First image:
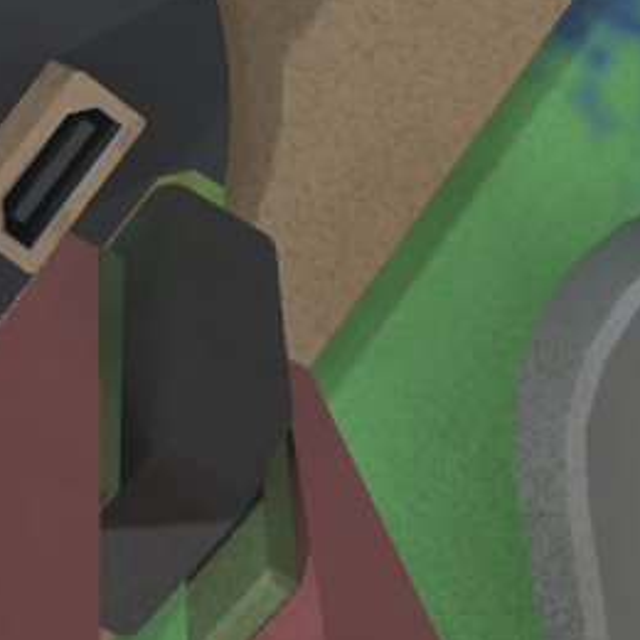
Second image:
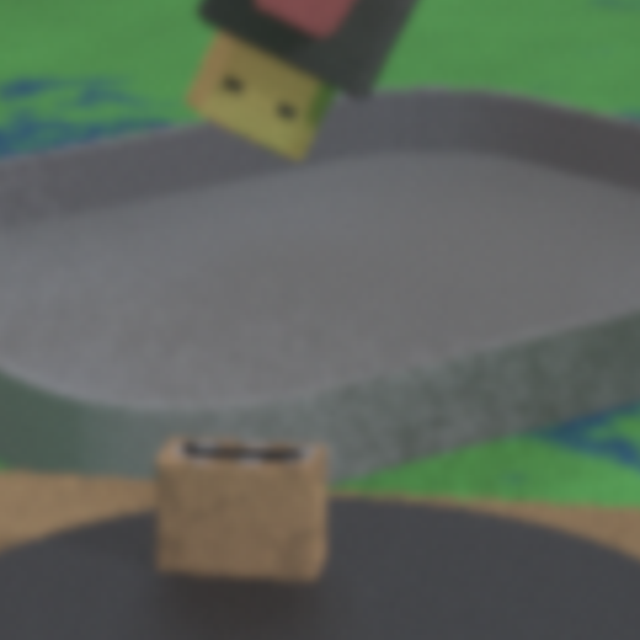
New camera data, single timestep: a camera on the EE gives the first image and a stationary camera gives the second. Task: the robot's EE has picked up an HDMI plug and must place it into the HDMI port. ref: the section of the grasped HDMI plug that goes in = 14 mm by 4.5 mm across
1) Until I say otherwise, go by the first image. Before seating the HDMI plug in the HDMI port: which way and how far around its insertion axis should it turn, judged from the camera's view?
clockwise 7°
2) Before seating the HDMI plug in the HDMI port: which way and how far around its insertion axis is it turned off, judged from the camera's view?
counterclockwise 7°
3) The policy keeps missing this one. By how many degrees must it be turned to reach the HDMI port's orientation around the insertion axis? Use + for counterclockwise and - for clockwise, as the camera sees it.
-7°
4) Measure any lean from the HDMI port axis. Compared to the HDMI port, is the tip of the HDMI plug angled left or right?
Right.
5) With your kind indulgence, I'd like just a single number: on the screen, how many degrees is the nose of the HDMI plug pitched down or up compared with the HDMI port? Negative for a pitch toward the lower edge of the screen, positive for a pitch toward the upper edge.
+23°
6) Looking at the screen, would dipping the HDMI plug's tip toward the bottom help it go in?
Yes
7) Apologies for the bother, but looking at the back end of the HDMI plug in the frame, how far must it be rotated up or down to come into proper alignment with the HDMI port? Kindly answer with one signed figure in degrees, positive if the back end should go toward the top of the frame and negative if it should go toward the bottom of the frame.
+23°
